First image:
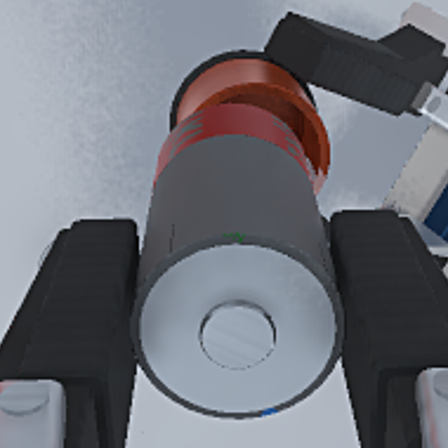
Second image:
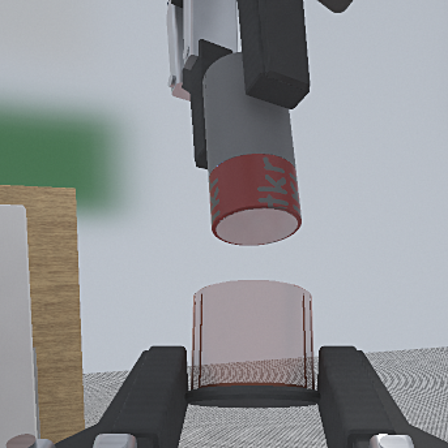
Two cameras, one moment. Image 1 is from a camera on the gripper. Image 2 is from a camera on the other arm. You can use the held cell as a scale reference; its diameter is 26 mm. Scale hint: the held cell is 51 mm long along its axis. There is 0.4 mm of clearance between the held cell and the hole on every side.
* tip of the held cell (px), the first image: [231, 174]
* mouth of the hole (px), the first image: [253, 158]
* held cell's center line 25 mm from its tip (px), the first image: [234, 239]
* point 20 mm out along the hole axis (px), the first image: [264, 192]
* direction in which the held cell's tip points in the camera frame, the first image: [0.01, -0.37, 0.93]
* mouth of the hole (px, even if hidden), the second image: [252, 297]
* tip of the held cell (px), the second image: [256, 228]
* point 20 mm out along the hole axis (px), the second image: [252, 227]
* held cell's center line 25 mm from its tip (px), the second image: [250, 152]
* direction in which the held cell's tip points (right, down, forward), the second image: [0.07, 0.96, -0.26]
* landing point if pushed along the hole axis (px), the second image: [257, 305]
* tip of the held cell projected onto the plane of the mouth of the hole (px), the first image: [223, 137]
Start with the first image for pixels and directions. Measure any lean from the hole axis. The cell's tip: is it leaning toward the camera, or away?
toward
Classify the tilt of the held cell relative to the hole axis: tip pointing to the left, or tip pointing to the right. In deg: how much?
4° right
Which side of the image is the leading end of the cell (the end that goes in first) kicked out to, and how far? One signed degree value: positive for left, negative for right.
-4°
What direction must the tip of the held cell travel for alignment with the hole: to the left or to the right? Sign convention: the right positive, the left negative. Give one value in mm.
+4.7
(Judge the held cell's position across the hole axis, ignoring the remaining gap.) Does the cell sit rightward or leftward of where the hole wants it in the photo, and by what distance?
Leftward, 4.7 mm
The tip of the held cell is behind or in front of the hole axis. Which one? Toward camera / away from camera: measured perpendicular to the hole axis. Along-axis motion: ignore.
in front
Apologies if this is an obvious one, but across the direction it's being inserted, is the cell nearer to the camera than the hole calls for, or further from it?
nearer
